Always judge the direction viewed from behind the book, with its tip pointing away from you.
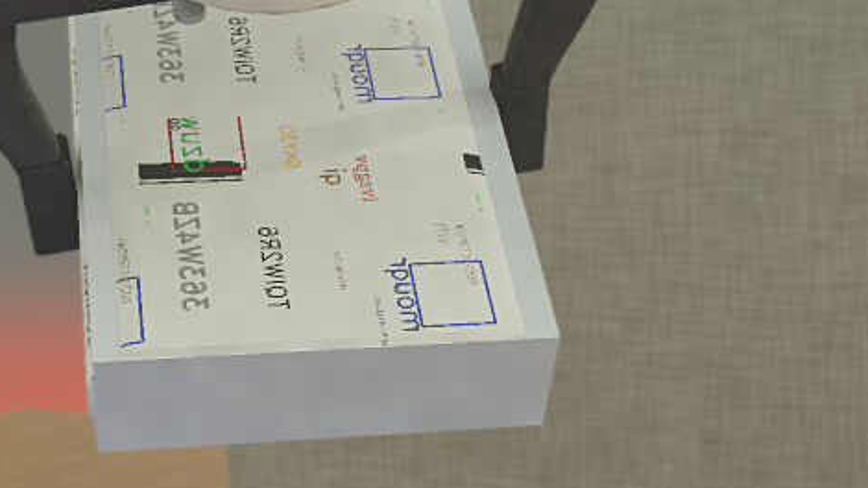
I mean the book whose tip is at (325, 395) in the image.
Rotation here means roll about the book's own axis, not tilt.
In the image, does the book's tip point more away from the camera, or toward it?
toward
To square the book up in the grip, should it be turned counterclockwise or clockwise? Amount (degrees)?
clockwise, 5°
